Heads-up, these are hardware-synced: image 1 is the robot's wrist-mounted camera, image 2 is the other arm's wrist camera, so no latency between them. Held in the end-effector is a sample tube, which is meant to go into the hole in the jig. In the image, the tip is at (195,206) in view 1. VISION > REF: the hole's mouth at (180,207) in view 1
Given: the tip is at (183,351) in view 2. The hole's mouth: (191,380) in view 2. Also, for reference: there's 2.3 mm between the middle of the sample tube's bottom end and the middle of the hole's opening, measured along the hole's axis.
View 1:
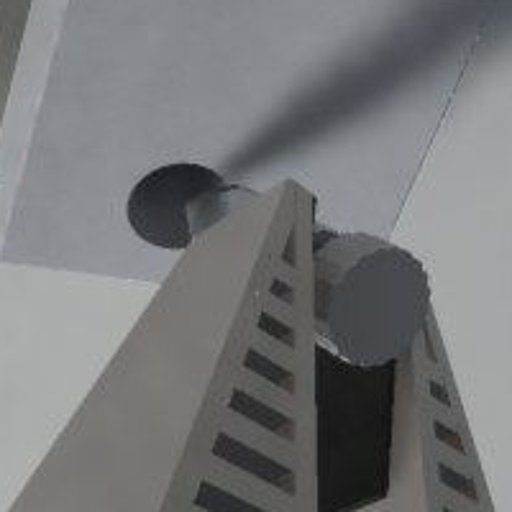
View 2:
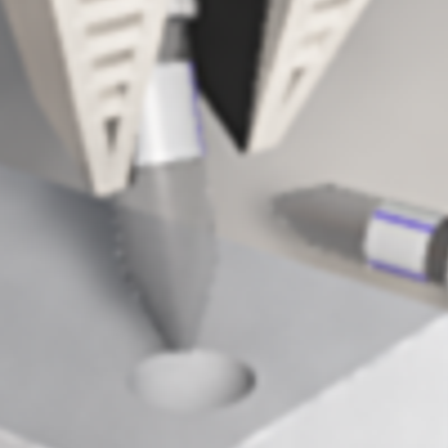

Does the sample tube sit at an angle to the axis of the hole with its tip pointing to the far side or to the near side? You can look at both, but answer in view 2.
near side

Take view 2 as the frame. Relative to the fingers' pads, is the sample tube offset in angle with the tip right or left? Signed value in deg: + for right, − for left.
-7

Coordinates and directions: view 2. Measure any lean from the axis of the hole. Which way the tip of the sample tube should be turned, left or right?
It should be turned to the left.

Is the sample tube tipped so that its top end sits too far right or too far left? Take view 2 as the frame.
left

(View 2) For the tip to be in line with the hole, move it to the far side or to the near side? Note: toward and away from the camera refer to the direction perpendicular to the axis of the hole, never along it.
near side
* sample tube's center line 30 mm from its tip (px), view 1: (329,280)
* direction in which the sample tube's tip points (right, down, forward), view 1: [-0.61, -0.27, 0.74]
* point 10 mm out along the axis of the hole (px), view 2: (189,290)
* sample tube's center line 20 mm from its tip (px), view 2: (154,154)
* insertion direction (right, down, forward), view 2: [0.03, 0.92, 0.40]
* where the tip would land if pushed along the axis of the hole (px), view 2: (183,371)
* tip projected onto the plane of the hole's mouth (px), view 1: (192,196)

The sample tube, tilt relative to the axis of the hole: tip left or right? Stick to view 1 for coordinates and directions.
left
